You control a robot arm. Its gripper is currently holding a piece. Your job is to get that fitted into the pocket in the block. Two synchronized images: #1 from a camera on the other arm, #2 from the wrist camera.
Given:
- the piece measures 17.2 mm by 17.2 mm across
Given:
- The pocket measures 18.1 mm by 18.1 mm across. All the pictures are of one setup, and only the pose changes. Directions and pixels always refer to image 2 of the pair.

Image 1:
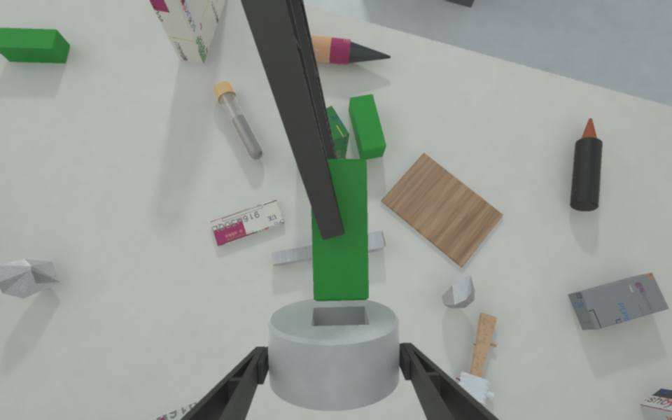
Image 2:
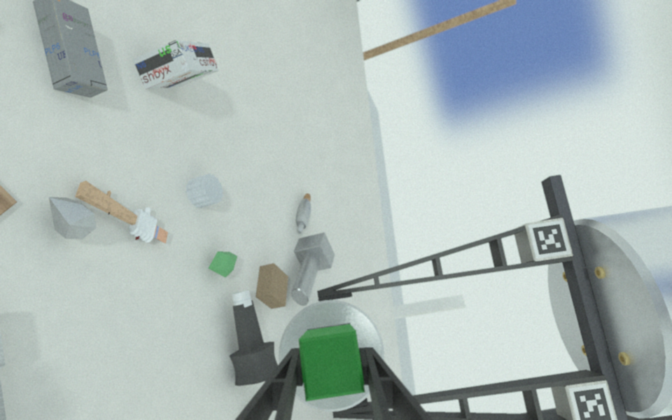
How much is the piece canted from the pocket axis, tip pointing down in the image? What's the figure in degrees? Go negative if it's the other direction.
0
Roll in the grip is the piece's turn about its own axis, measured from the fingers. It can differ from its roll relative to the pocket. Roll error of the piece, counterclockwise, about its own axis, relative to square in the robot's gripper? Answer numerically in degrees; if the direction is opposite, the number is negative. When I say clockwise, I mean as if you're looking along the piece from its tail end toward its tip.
+7
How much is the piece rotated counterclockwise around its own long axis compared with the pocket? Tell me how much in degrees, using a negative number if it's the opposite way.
0
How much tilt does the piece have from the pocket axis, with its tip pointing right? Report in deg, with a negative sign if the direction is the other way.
0
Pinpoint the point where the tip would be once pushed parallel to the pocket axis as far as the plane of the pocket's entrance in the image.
[331, 347]

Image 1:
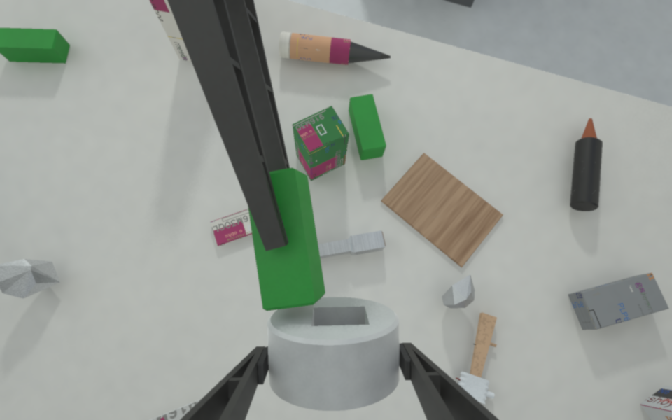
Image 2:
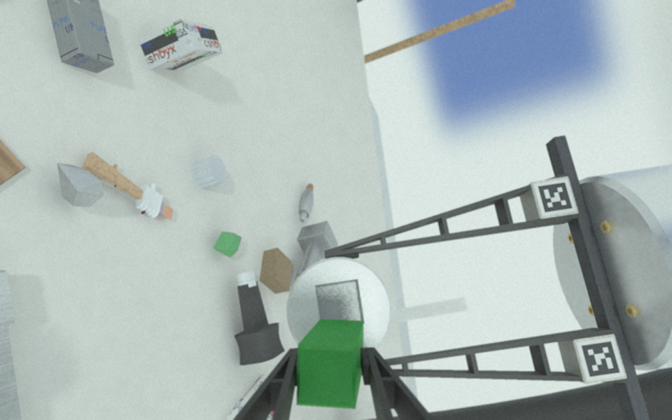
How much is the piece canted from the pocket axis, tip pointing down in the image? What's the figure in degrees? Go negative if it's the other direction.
-9
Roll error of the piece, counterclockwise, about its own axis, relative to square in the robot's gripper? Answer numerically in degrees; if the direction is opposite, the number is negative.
-2
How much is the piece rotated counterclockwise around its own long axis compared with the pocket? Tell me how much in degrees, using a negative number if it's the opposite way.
-10
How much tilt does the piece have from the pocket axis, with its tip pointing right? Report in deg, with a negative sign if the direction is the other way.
+7
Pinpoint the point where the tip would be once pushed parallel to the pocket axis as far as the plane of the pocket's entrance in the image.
[341, 341]

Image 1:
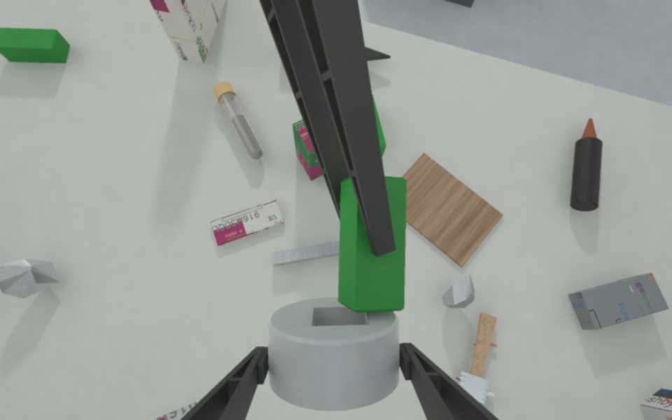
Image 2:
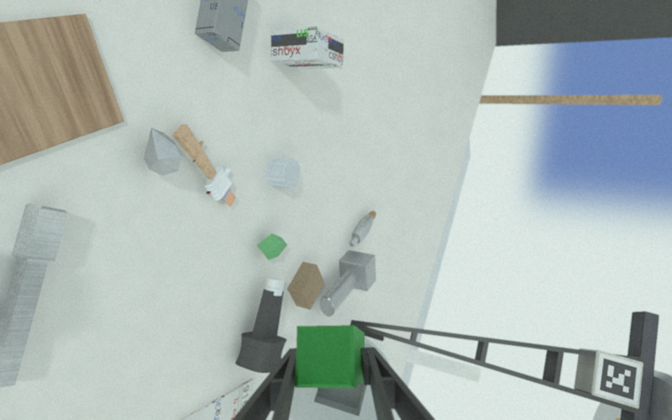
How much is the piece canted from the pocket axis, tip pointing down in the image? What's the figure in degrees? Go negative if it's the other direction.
+5
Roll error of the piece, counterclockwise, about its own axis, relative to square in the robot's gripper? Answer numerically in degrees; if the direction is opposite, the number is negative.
-1
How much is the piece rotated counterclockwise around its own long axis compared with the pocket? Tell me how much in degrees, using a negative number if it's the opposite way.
+17
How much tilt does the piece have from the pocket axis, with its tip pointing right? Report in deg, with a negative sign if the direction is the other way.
+6
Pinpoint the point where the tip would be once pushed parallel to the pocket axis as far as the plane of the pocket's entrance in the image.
[343, 355]

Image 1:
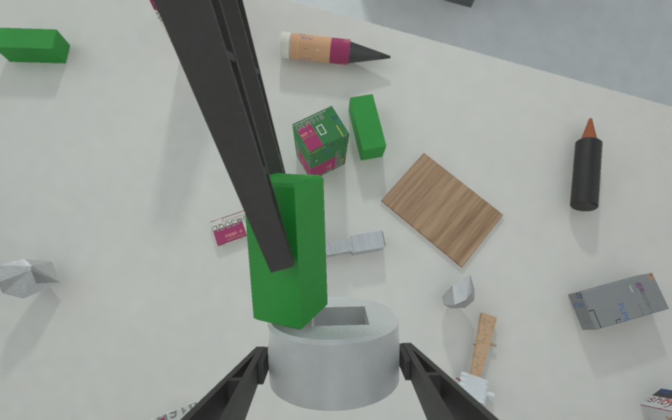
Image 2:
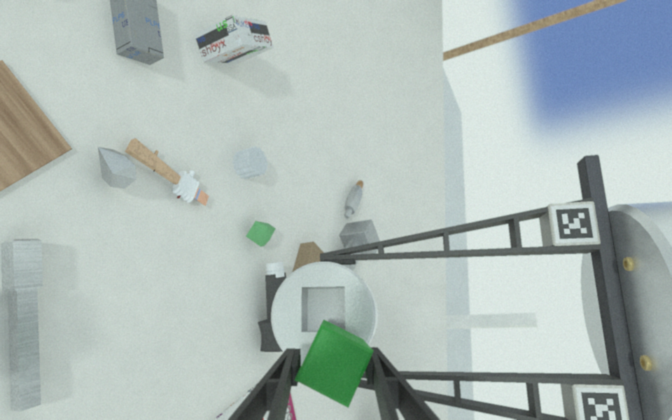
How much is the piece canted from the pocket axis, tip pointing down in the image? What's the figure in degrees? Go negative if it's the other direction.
0
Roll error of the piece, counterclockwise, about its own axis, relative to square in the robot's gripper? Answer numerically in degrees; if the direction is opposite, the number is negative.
-26
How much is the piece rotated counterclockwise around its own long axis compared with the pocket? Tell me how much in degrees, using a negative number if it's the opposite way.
-26
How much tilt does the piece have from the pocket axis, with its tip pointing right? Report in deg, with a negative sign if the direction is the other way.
-9
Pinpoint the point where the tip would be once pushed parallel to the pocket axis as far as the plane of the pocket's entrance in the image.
[334, 348]

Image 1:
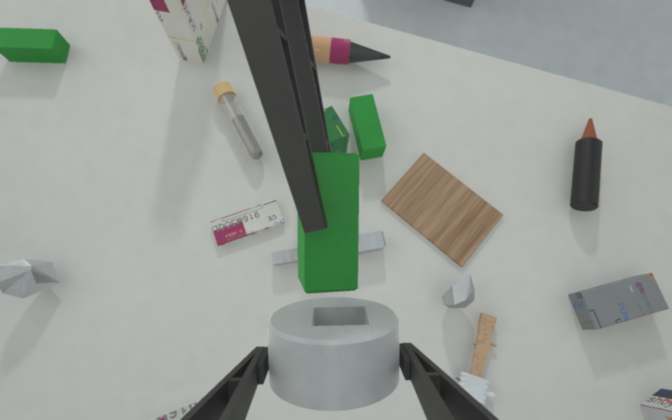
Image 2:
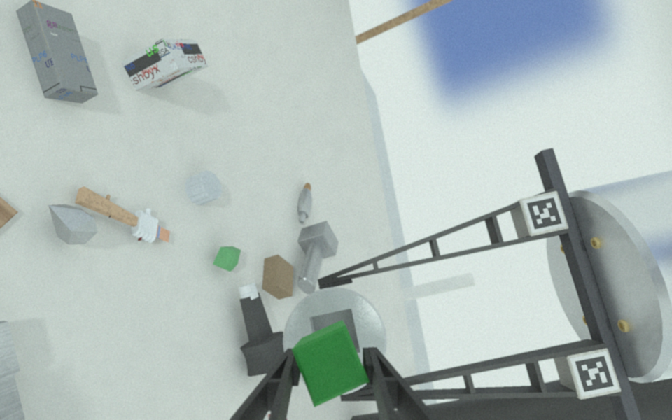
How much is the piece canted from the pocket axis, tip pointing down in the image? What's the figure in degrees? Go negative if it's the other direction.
+2
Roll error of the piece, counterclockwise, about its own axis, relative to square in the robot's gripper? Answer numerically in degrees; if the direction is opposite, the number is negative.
+23
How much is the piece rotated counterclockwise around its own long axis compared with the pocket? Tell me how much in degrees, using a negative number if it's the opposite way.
+12
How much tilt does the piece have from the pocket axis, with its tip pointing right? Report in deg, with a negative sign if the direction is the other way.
-1
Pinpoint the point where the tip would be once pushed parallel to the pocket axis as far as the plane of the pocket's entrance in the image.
[331, 346]

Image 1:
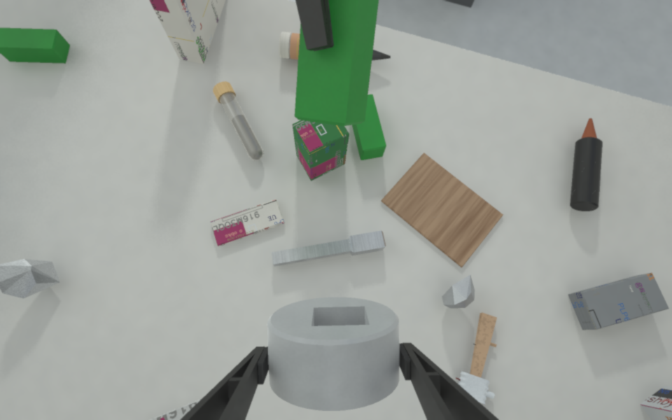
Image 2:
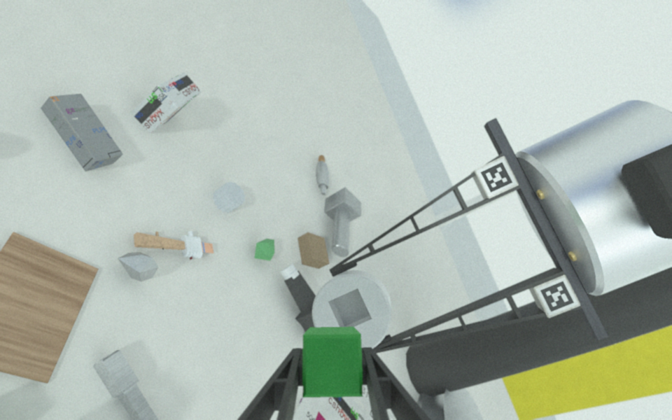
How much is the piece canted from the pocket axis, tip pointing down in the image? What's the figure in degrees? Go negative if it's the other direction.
+11
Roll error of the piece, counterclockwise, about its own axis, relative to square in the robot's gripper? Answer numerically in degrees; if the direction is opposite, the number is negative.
0
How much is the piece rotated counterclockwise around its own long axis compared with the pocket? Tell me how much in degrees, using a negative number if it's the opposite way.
-24
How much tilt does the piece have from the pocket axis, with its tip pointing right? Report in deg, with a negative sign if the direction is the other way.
-8
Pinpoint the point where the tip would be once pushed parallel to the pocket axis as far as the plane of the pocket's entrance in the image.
[349, 313]
